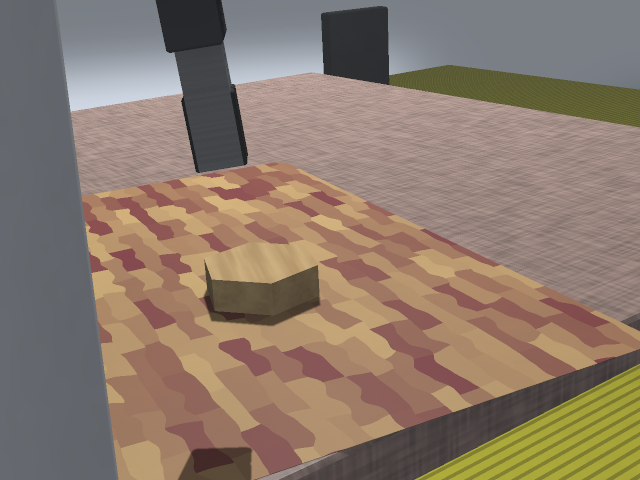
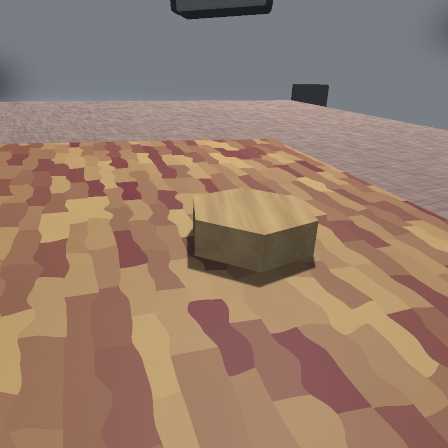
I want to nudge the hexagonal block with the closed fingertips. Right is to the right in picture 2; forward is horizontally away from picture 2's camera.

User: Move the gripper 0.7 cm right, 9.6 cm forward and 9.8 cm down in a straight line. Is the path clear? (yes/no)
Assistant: no
